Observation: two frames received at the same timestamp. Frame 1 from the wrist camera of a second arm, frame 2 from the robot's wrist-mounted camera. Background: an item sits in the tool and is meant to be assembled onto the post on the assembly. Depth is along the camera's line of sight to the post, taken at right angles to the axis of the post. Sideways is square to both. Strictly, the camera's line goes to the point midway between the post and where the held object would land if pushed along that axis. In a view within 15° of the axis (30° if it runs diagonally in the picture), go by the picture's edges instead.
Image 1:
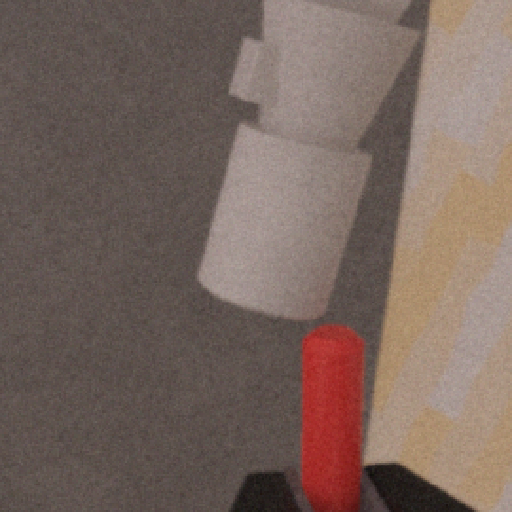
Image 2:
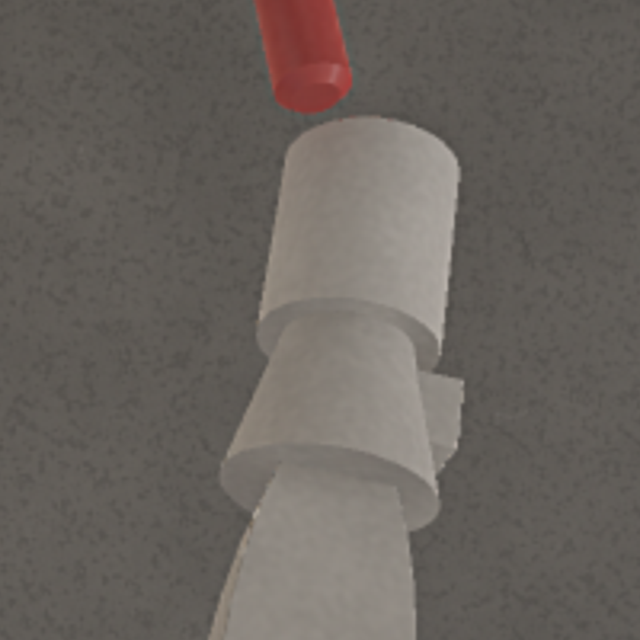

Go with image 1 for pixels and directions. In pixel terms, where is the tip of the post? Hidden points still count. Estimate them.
(333, 332)
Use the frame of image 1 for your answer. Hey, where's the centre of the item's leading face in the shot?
(260, 295)
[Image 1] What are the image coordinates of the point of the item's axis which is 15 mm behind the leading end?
(307, 133)
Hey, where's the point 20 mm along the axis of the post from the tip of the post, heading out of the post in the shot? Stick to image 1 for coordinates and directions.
(337, 97)
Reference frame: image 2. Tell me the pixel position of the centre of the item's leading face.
(370, 166)
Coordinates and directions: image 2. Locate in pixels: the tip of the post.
(315, 98)
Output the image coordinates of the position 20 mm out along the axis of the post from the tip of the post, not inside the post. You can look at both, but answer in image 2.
(374, 360)
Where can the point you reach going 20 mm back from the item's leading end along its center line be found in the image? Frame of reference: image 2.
(336, 419)
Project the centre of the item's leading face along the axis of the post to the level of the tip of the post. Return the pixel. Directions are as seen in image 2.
(366, 145)
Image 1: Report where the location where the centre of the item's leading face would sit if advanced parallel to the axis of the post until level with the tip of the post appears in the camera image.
(260, 313)
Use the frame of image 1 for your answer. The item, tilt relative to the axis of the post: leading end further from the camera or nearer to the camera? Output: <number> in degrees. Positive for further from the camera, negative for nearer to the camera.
-7
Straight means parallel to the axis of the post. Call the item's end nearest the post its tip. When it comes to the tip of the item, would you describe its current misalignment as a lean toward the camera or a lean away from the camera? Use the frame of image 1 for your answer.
Toward
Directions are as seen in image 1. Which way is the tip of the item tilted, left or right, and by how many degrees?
Left, 16 degrees
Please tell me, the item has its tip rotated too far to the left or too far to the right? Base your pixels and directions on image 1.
Too far to the left.
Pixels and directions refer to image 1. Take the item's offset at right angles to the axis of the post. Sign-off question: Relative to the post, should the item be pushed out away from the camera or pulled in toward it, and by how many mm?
In toward the camera, 3.9 mm
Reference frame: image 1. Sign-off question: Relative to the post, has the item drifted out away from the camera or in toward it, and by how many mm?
Out away from the camera, 3.9 mm
